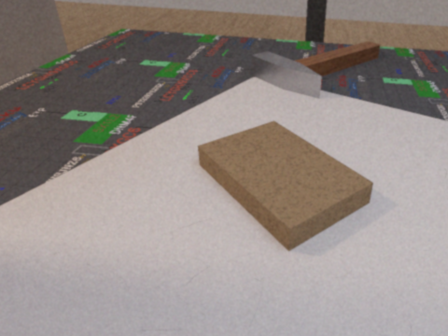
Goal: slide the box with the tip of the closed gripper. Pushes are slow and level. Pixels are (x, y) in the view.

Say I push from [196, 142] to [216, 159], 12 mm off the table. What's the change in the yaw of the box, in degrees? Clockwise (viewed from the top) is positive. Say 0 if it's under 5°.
-9
